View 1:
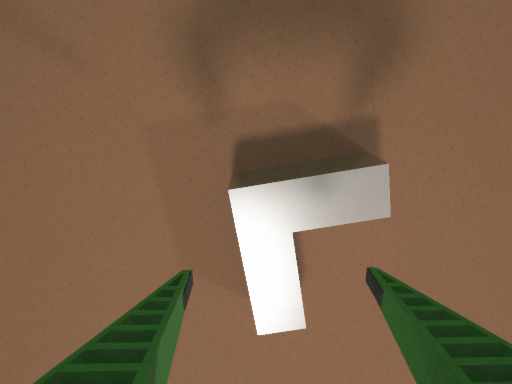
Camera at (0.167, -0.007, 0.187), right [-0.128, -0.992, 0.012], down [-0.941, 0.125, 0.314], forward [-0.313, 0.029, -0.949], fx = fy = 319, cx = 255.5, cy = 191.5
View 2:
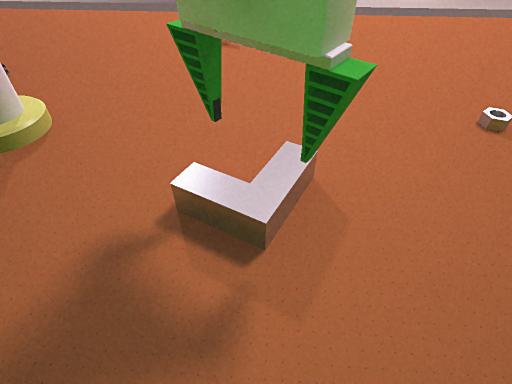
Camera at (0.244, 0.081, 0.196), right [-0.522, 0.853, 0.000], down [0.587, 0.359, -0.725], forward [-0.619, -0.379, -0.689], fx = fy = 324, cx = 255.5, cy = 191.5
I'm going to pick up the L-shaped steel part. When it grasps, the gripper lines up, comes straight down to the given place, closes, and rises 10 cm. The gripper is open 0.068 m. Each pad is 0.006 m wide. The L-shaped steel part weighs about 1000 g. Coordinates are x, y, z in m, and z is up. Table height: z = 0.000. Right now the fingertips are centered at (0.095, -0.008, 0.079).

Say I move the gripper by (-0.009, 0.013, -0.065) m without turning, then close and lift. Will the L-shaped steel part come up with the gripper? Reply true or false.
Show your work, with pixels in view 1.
Open fingertips: (193, 230) and (307, 229)
Their height above the table: 0.014 m
Way in: clear.
The fingers overlap it by 0.017 m from their tips.
Width at the pads: 0.030 m
Once gripped, the pads press on it about 5° from head-on.
Weight: about 1000 g
Center of mass: (290, 230), 0.021 m horizontally from the middle of where it's gripped
The pads can hold that.
Answer: true

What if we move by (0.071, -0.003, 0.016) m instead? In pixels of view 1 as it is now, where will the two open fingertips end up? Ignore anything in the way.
(143, 86) and (389, 84)

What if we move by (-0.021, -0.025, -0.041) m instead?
(259, 261) and (386, 259)
